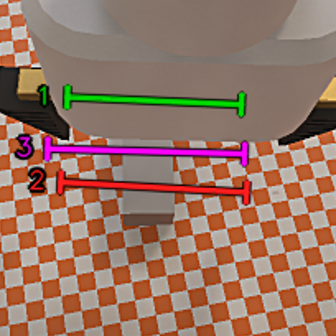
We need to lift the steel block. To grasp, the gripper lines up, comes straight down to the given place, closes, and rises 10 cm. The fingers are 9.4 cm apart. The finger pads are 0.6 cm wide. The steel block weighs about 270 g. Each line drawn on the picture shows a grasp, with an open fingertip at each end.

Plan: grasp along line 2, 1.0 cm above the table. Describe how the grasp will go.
It's held firmly, and lifts cleanly.
